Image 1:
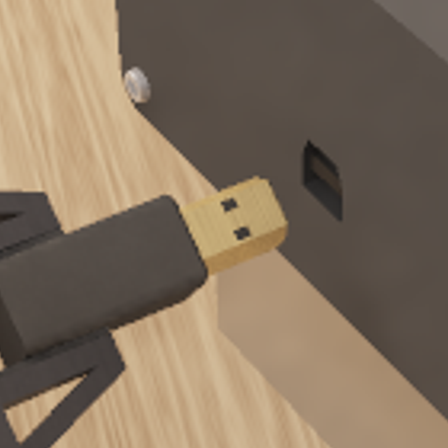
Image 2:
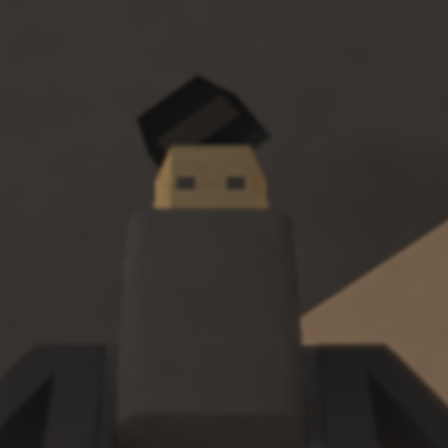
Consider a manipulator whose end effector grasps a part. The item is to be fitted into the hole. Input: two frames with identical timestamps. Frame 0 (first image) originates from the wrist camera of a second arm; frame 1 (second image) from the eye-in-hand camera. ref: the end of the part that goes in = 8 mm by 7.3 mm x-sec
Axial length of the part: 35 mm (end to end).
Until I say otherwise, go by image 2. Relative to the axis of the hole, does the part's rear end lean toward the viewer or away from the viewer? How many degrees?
away, 2°
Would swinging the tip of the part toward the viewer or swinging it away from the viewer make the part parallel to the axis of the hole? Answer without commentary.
away
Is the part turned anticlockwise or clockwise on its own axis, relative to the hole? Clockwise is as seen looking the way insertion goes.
clockwise
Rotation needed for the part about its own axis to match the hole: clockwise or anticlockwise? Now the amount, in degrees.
anticlockwise, 38°
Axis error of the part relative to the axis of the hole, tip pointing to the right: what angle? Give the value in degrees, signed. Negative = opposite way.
+1
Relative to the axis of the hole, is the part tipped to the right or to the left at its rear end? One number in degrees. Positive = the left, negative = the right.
+1
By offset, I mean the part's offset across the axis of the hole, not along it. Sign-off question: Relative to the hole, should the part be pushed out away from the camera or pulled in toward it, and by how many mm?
In toward the camera, 0.9 mm
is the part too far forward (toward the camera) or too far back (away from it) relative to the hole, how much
too far back, 0.9 mm
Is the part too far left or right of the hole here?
right
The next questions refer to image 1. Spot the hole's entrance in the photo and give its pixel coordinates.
[322, 178]
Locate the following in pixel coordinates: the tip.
[269, 210]
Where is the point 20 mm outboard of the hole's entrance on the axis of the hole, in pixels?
[176, 241]
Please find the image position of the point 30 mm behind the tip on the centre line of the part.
[37, 304]
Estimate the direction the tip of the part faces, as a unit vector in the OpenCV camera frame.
[0.85, -0.40, 0.36]
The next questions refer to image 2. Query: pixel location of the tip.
[210, 188]
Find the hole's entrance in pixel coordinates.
[197, 132]
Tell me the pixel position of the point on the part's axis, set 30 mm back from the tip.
[210, 440]
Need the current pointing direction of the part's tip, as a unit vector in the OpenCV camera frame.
[0.00, -0.47, 0.88]
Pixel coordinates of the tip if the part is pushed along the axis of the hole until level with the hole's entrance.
[208, 142]
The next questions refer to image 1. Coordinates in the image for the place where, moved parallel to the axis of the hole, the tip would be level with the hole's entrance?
[322, 186]
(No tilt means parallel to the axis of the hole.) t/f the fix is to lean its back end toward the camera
true
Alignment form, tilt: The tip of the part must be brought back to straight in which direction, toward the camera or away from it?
The tip must be brought back 2° away from the camera.
